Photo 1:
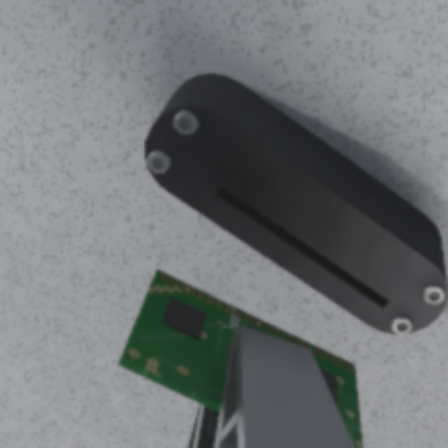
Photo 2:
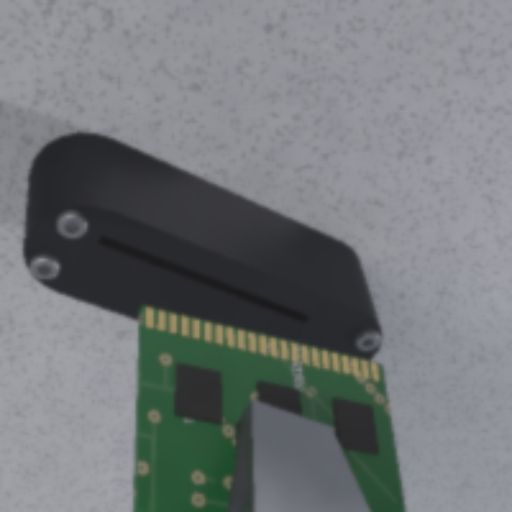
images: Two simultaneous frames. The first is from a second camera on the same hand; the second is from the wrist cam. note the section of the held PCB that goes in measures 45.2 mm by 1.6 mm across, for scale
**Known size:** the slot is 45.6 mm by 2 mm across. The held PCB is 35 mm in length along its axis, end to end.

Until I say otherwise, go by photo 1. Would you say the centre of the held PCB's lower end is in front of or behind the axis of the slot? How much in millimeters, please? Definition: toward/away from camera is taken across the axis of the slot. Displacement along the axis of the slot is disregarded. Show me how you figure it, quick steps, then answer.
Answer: Photo 1: leading end at [256, 320], slot at [305, 250]
Photo 2: leading end at [267, 338], slot at [210, 283]
Let g be the gap along the axis, d the offset away from photo 1's camera, and s the offset to the right in photo 1
s ≈ -7.2 mm
In photo 1 it looks 15.5 mm out along the axis: 0.52 g + 0.85 d + 0.03 s = 15.5
In photo 2 it looks 10.4 mm out along the axis: 0.7 g - 0.7 d - 0.14 s = 10.4
Solving: g = 19.8 mm, d = 6.4 mm
So: 6.4 mm behind

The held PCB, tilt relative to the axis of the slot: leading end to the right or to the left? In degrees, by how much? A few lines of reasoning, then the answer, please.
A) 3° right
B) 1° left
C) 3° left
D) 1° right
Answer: Leading end at [256, 320]
10 mm back along its center line: [253, 345]
If it were straight, that would be at [249, 351]
The difference has a component of 3.0 px to the right
At about 5.24 px/mm, that's 3.0 / 5.24 = 0.6 mm
Its rear end leans asin(0.6 / 10) = 3° that way, so its leading end points to the left
So: C

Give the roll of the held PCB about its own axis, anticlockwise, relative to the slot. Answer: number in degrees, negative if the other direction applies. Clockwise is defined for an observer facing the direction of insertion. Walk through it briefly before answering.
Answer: Across its leading end, its midline runs from [157, 272] to [351, 366]
Matched to the slot, that would run from [164, 260] to [343, 376]
So it's rolled about 8° anticlockwise
So: 8

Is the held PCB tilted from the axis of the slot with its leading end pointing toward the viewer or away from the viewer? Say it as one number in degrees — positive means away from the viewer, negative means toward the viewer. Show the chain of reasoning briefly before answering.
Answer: If it were straight, the held PCB would be seen about 37° from end-on
It's seen about 28° from end-on
Its rear end leans 37 - 28 = 9° toward the viewer, so its leading end points away from the viewer
So: 9

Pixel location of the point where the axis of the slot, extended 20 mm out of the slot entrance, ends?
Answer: [297, 302]

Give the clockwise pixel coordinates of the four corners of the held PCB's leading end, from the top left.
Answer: [158, 268], [353, 363], [349, 368], [155, 275]

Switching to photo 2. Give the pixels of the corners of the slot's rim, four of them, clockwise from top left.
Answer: [102, 236], [310, 317], [304, 324], [97, 244]

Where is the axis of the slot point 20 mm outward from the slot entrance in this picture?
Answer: [221, 364]

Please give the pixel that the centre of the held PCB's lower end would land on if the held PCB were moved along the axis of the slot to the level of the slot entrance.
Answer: [252, 258]

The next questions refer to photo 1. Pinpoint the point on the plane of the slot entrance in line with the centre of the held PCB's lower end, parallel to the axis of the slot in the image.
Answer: [268, 267]

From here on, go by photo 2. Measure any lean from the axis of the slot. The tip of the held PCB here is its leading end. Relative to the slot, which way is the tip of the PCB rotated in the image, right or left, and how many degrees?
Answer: Right, 5 degrees

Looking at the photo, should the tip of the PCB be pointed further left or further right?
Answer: It should be pointed further left.
